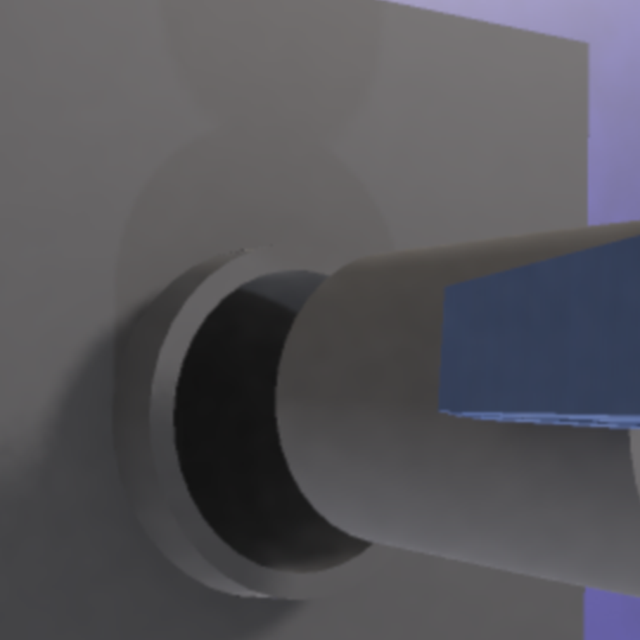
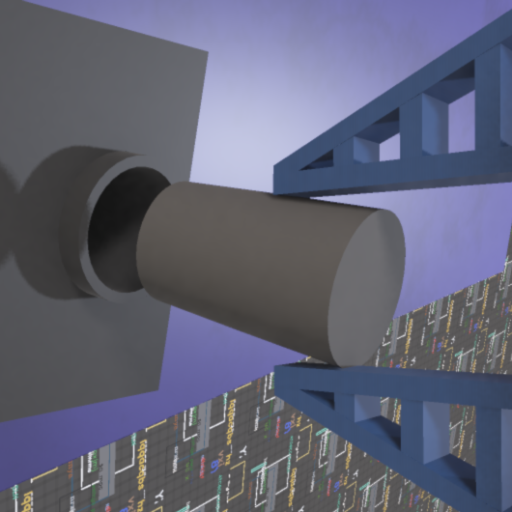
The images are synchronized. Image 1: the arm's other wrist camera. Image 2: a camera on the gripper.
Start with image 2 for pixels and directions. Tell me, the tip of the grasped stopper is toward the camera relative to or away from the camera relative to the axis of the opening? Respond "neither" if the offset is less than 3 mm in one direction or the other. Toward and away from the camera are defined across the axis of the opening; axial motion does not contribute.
neither
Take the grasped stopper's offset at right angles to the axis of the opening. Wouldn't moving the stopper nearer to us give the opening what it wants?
No
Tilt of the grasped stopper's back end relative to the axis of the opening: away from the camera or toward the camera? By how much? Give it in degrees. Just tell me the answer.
Away, 4°
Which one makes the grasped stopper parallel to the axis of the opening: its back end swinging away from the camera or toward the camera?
Toward
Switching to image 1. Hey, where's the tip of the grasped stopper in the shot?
(396, 397)
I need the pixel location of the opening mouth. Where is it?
(303, 421)
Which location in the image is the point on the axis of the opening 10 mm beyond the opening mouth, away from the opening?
(377, 417)
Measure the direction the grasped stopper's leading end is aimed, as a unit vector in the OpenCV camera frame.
[-0.61, -0.03, 0.80]
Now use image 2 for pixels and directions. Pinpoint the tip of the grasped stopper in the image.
(177, 242)
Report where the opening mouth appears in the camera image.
(136, 230)
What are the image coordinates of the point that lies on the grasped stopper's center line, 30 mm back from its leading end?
(322, 278)
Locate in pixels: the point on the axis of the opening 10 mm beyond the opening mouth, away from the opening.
(174, 240)
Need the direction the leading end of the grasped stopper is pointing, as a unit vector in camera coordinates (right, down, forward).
[-0.78, -0.23, 0.58]
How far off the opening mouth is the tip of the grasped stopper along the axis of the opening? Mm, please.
12.1 mm
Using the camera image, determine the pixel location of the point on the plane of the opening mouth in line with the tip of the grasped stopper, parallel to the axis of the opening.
(130, 229)
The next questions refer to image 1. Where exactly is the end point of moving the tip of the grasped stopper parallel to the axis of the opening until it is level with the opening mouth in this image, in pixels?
(305, 403)
